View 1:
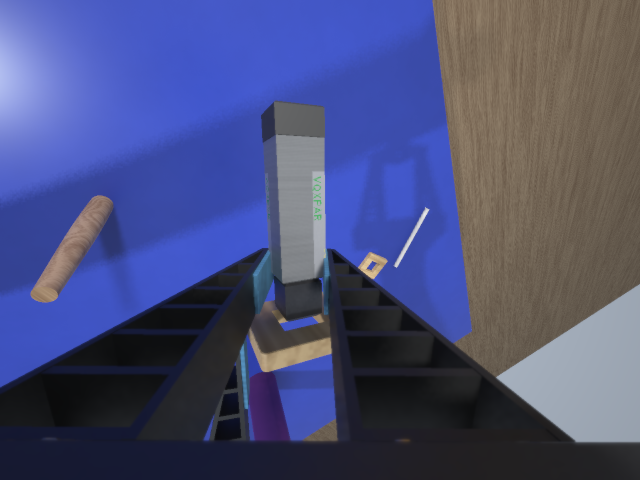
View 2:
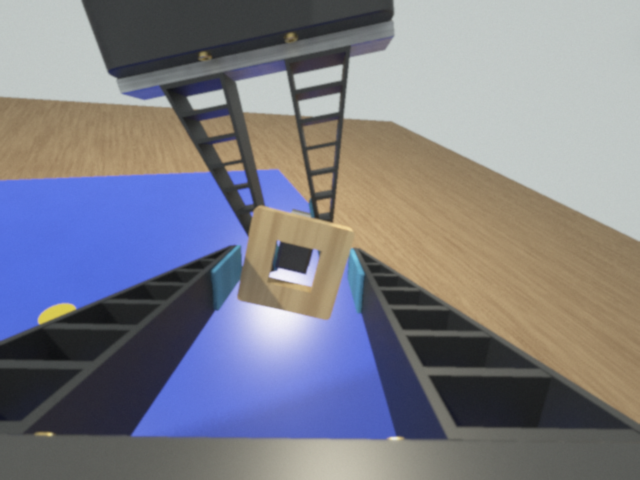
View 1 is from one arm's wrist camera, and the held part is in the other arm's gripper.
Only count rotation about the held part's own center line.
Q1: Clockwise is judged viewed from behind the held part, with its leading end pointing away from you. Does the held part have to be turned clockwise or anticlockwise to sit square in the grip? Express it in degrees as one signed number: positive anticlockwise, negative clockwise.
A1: +13

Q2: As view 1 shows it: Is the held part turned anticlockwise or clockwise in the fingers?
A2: Anticlockwise
